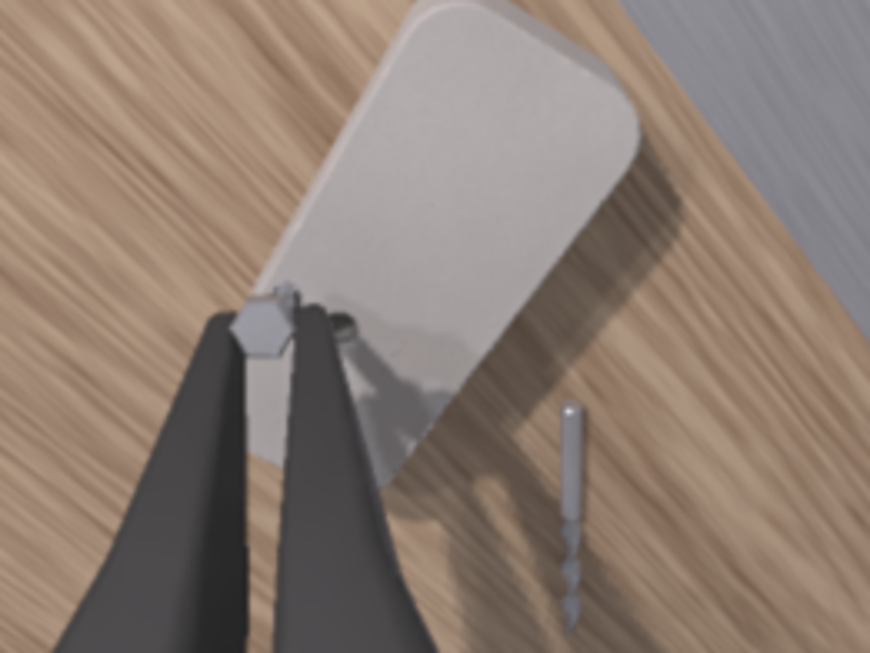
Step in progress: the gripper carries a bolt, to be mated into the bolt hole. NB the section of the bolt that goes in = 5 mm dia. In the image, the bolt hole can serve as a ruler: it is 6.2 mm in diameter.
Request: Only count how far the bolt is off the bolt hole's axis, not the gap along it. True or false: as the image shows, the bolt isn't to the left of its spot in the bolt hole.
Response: False
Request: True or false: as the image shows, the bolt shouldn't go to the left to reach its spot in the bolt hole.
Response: True
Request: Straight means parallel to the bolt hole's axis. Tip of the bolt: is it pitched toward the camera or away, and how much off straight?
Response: Away, 15.2°
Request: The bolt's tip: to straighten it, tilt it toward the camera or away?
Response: Toward, by 15.2°.
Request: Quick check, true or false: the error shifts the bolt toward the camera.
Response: True
